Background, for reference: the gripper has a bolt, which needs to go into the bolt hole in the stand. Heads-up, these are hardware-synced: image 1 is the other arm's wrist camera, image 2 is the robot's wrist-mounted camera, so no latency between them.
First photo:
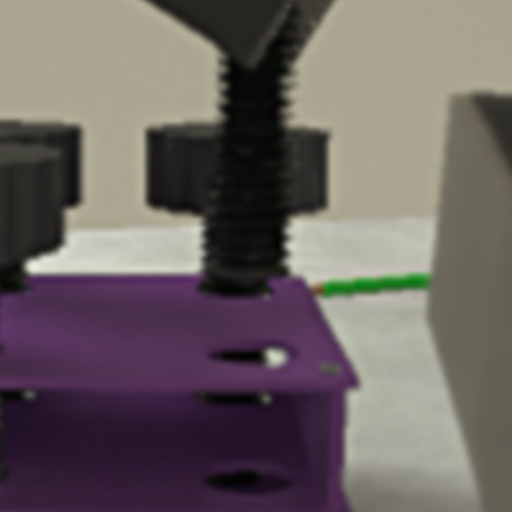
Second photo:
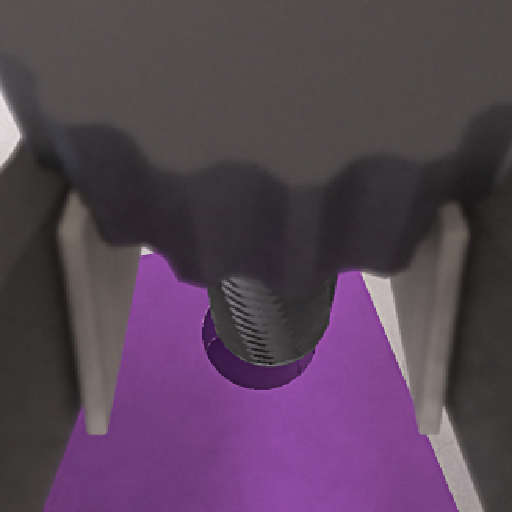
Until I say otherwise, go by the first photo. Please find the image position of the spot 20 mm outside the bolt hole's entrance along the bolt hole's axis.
(254, 261)
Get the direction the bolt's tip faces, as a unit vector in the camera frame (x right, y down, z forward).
[-0.04, 0.99, 0.11]
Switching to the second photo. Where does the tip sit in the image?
(270, 310)
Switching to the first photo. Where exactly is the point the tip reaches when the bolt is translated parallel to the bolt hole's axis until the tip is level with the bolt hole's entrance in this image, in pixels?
(244, 352)
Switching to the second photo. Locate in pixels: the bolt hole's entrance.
(260, 331)
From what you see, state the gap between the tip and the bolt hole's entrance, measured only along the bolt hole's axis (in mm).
17.3 mm
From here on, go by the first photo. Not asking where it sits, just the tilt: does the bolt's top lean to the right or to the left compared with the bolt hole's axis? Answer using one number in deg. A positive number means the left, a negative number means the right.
-1
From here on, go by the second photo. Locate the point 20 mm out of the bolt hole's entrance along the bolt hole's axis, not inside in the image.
(269, 295)
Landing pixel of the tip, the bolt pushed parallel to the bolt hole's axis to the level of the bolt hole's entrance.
(262, 340)
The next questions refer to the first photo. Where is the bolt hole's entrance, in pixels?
(252, 352)
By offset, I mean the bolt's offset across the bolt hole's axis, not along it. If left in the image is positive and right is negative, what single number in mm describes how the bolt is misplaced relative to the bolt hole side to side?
+1.7 mm
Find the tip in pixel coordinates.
(246, 273)
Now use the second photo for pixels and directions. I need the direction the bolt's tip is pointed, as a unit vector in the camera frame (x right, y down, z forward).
[0.00, 0.49, 0.87]
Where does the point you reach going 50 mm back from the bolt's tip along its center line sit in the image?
(273, 171)
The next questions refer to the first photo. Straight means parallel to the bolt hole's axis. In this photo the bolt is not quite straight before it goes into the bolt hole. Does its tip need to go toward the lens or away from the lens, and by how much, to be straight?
Away from the lens, 4°
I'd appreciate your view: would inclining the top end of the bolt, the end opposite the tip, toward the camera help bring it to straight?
Yes
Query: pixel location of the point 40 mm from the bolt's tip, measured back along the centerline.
(254, 85)
